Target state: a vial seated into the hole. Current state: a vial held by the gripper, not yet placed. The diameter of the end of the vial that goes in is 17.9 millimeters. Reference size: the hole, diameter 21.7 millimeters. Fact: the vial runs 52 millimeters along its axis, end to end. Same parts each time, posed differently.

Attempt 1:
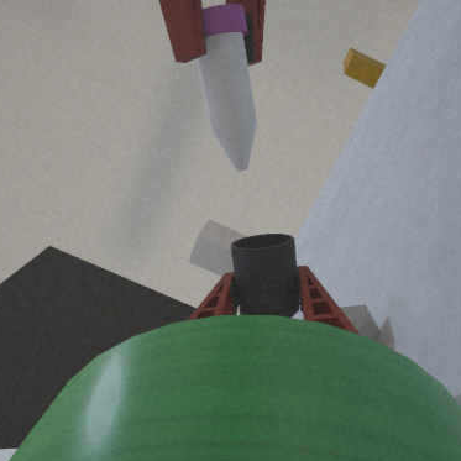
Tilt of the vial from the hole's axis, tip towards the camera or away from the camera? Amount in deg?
3.7 deg away
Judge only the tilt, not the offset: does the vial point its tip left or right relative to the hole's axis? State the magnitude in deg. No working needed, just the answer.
4.0 deg right
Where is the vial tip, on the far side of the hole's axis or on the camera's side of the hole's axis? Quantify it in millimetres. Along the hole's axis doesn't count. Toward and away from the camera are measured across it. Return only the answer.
17 mm to the far side
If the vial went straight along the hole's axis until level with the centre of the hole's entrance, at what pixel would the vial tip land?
[249, 233]

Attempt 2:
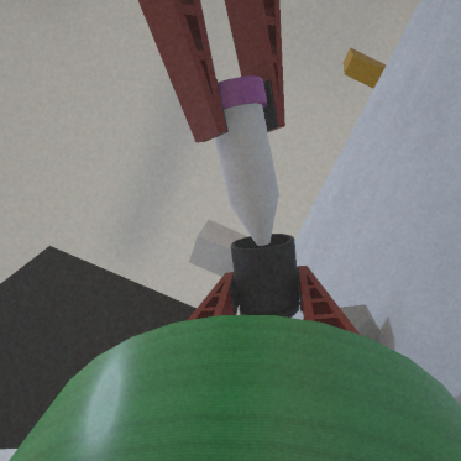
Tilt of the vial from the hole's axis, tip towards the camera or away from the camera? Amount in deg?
5.5 deg towards
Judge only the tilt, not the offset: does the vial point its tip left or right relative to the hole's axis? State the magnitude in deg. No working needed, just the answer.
5.7 deg right
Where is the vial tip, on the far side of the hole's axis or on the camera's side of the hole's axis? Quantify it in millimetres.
8 mm to the camera's side
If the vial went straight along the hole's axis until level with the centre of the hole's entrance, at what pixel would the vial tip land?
[263, 245]

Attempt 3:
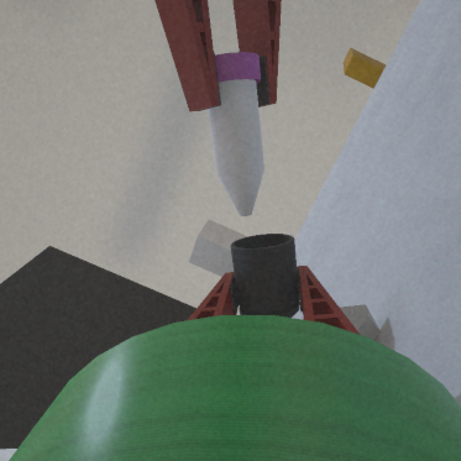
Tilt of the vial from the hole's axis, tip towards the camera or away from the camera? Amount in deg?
0.0 deg
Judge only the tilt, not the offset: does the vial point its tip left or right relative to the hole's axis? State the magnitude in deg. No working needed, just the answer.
0.0 deg
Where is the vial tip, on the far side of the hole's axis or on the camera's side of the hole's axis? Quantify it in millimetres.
5 mm to the far side
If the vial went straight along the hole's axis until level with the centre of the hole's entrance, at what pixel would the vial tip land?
[248, 239]

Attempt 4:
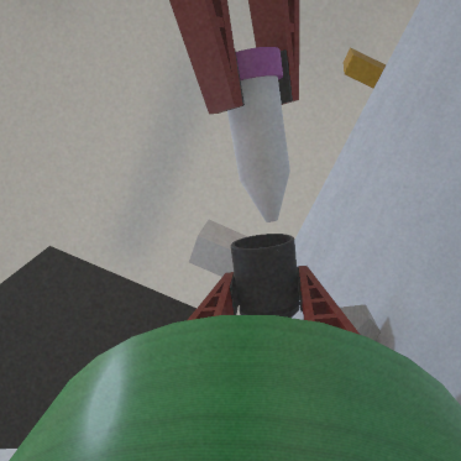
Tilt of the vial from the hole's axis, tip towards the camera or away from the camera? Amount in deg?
0.3 deg away
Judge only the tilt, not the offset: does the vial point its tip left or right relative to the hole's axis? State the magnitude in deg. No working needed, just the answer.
3.3 deg right
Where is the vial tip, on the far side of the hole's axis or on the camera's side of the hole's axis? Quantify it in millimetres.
4 mm to the camera's side
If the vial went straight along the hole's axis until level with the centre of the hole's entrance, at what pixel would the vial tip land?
[273, 242]

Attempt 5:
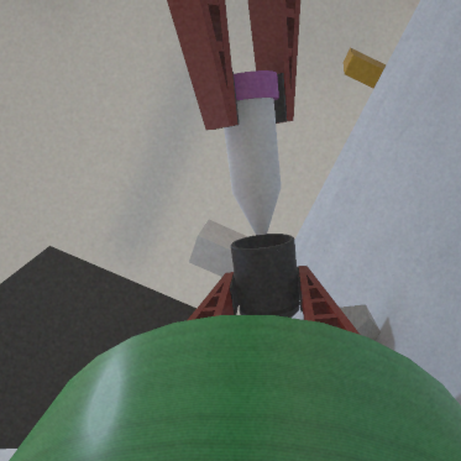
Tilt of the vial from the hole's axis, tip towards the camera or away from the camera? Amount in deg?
0.0 deg
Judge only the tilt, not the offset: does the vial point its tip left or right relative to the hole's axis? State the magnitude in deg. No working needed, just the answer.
0.0 deg
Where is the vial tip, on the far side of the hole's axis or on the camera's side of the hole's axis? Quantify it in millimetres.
0 mm
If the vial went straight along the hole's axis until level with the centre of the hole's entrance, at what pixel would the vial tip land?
[262, 240]

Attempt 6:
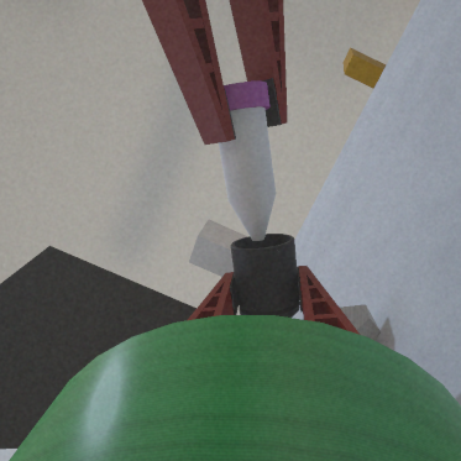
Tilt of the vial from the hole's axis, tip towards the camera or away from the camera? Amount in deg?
1.7 deg towards
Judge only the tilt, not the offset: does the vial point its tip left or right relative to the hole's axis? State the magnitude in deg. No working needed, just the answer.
2.2 deg right
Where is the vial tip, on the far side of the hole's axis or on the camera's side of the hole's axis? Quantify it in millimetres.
1 mm to the far side
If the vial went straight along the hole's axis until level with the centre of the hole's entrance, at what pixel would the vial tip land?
[258, 240]

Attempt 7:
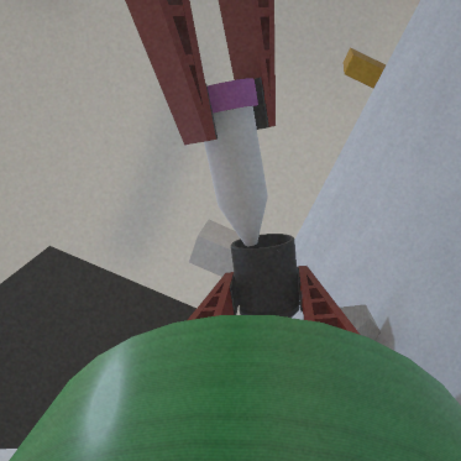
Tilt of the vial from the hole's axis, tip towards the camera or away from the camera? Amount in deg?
3.3 deg away
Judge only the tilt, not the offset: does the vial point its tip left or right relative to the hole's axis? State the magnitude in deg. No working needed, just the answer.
4.0 deg right
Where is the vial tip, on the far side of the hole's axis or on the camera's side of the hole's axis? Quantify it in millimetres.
5 mm to the camera's side
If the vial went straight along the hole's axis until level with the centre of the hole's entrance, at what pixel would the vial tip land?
[251, 245]

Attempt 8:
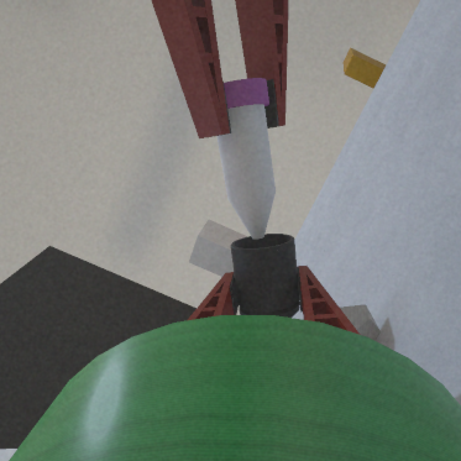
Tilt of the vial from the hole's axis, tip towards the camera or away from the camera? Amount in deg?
0.3 deg towards
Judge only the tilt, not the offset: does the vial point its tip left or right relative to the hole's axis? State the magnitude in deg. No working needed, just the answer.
2.5 deg right
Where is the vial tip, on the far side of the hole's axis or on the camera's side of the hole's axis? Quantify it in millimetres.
1 mm to the far side
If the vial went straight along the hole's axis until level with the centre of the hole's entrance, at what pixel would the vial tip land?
[258, 240]
